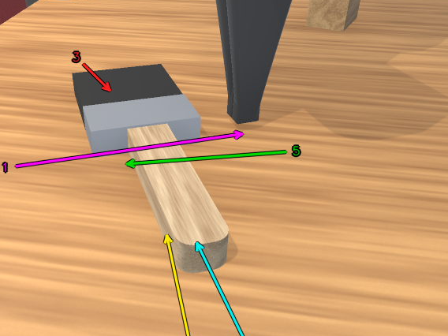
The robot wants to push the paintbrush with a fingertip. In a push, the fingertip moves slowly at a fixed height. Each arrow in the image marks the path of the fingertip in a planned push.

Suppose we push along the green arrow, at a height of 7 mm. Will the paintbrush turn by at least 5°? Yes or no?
Yes
